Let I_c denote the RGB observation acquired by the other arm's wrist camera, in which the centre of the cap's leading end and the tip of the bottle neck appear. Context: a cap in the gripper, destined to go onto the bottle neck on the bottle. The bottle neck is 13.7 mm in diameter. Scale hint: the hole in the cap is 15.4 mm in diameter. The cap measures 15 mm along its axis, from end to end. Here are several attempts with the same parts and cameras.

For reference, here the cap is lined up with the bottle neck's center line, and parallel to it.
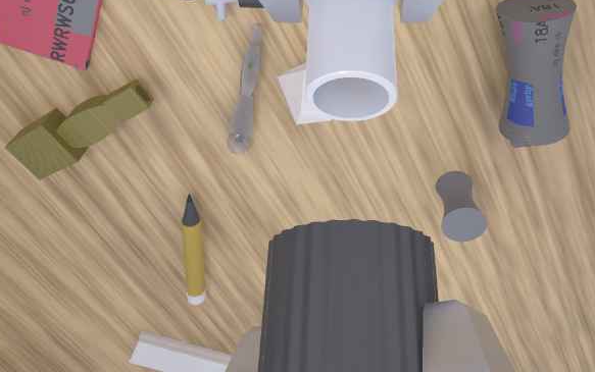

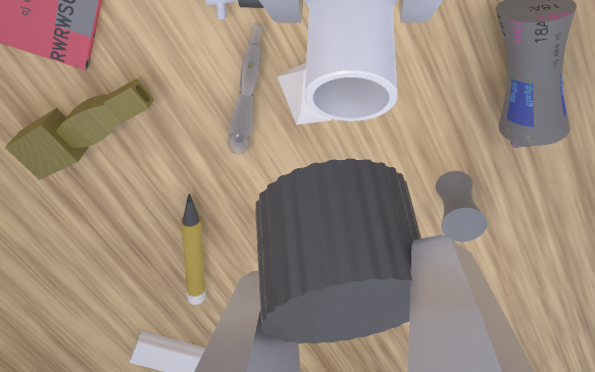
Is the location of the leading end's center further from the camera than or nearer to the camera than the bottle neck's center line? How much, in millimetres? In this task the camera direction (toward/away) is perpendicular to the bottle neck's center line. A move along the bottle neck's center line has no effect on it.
1.5 mm further
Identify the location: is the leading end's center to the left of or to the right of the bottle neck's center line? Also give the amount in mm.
2.4 mm left
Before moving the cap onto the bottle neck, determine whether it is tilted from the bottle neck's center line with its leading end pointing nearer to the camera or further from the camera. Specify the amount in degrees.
6.3 degrees further
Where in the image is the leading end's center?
(332, 200)
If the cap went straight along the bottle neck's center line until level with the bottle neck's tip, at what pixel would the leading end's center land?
(334, 104)

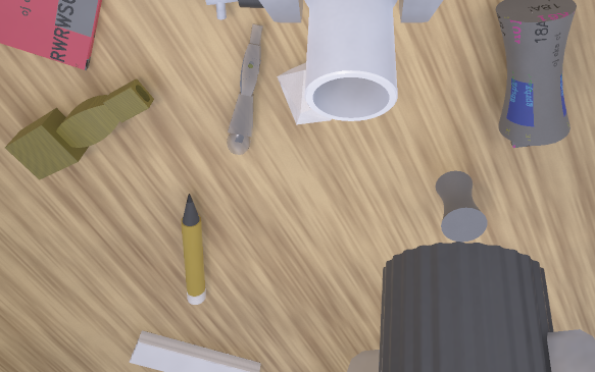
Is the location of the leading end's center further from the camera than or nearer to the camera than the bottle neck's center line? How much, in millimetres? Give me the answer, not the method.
6.0 mm further
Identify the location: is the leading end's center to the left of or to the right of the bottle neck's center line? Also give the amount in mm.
13.7 mm right
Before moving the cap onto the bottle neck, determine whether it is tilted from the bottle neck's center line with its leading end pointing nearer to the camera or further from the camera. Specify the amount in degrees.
6.4 degrees further
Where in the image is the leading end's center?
(462, 275)
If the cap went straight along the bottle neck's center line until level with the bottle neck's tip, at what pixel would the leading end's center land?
(443, 114)

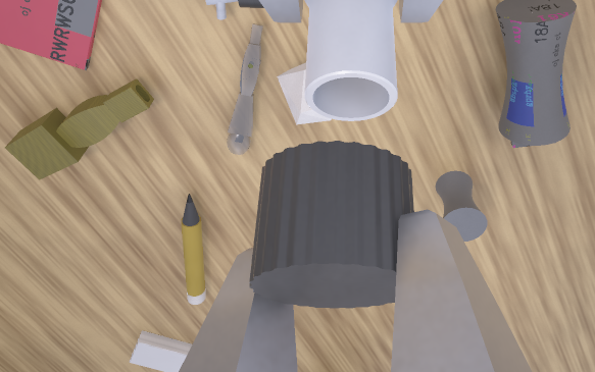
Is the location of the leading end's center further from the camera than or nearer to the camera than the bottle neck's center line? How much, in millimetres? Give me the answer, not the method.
1.3 mm further
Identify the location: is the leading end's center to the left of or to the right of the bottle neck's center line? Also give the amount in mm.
1.9 mm left
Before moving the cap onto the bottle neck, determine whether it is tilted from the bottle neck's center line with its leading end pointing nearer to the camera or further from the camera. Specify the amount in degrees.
0.8 degrees further
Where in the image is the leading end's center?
(336, 176)
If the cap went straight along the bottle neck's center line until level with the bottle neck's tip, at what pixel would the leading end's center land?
(338, 103)

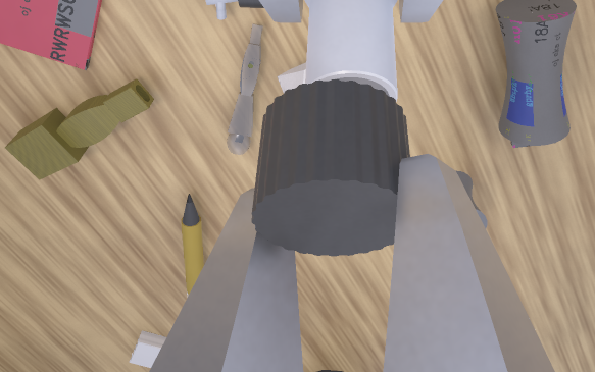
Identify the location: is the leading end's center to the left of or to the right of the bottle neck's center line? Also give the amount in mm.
2.3 mm left
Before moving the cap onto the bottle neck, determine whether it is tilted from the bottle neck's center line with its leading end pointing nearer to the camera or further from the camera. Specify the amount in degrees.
6.9 degrees further
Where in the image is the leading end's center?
(334, 126)
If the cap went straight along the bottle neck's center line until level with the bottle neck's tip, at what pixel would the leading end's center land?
(335, 98)
